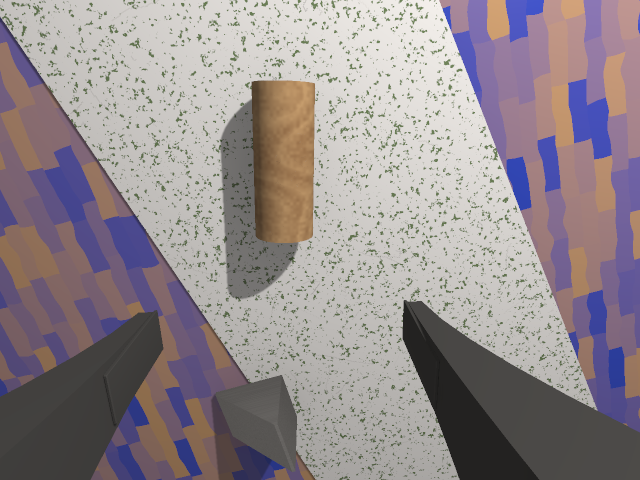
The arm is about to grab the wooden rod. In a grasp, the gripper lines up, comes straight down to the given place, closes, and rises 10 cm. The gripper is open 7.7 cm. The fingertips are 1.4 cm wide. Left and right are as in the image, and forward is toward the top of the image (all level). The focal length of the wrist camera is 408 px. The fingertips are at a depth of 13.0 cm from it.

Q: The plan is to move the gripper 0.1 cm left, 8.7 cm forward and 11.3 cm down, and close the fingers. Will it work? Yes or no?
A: No
